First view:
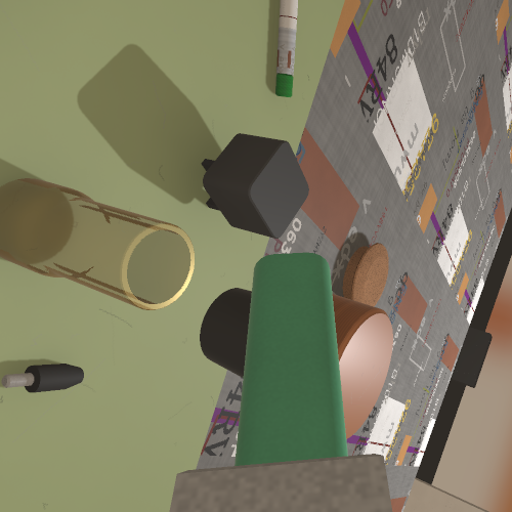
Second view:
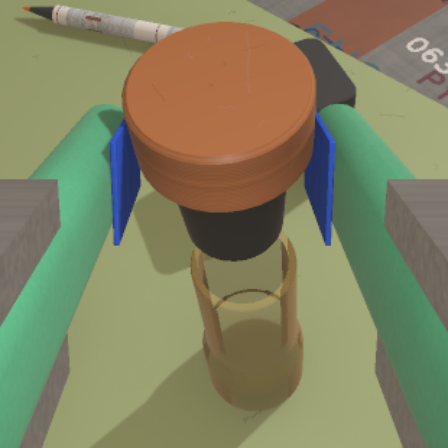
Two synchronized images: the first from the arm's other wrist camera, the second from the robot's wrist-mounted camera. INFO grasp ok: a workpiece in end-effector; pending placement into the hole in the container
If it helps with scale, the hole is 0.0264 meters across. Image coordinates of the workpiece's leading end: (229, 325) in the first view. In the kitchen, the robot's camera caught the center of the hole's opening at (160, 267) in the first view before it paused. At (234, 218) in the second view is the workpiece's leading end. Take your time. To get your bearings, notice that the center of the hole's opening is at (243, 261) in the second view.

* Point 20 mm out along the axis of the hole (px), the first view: (203, 282)
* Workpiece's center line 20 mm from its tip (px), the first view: (284, 346)
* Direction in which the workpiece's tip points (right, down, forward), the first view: [-0.87, -0.26, 0.42]
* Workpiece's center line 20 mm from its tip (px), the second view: (228, 166)
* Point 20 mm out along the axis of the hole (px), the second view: (238, 224)
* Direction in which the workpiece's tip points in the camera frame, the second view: [0.08, 0.63, 0.77]
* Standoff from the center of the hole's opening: 42.1 mm
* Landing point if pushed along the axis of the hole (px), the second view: (245, 300)
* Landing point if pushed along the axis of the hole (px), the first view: (132, 287)
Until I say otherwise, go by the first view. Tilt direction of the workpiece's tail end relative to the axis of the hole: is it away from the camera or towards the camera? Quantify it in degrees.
0°
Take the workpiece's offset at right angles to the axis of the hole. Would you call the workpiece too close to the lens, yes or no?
Yes
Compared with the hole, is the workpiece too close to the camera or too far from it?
Too close
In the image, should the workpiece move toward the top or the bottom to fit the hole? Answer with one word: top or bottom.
top
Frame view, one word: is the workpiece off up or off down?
down
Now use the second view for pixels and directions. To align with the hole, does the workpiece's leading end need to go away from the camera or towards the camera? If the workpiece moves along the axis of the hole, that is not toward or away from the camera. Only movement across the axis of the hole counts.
Away
